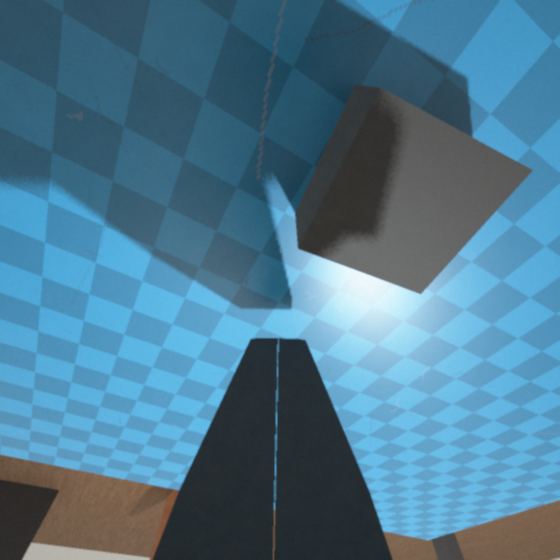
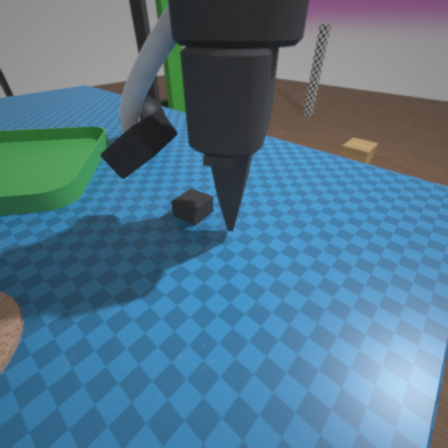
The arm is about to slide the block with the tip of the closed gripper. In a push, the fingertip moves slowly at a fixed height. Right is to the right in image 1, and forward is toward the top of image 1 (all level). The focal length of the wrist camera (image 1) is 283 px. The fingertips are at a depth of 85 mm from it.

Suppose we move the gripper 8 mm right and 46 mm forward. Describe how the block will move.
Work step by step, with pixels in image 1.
The push goes from [278, 341] to [317, 188].
In image 1, it goes mostly up.
The center of mass is at [389, 196].
The push's line passes left of the center of mass.
Pushing up, left of the center of mass, turns it clockwise.
Answer: It slides, and turns clockwise by about 30° (seen from above).
